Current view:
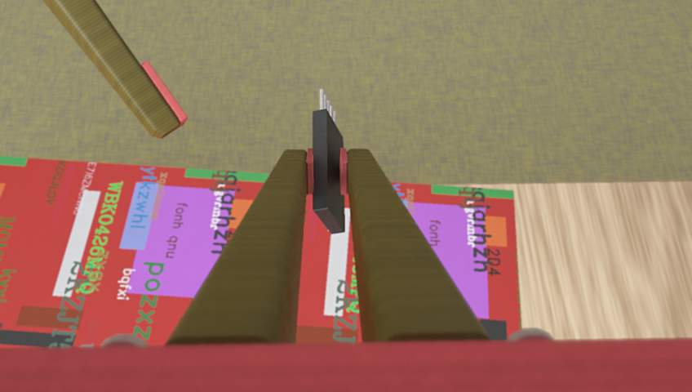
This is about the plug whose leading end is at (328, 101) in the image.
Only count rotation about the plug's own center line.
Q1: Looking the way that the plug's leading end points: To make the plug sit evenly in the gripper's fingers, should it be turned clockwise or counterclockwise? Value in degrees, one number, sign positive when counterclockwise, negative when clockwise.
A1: -17.6
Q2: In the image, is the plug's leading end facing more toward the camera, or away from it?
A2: away
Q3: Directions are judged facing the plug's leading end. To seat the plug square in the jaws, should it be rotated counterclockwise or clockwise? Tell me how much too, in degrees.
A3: counterclockwise, 17.6°
